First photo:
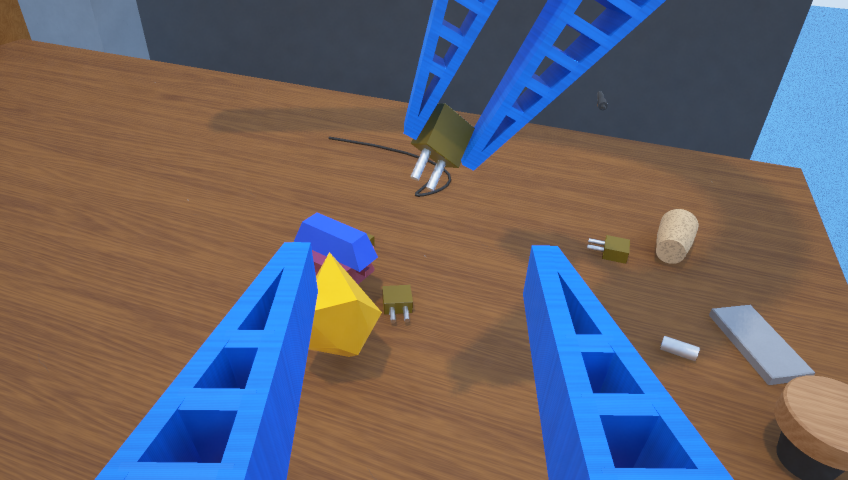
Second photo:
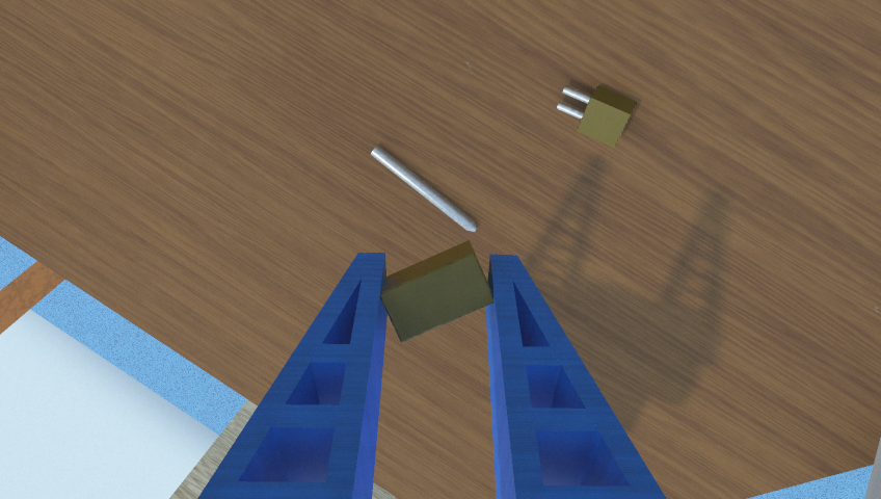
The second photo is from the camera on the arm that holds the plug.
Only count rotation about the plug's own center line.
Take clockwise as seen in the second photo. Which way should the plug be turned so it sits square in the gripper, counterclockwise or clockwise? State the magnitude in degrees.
clockwise, 25°
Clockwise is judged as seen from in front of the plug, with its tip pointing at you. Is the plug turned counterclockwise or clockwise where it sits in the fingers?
clockwise
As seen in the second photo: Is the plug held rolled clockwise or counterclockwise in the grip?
counterclockwise
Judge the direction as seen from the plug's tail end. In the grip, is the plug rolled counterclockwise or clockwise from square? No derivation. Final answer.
counterclockwise
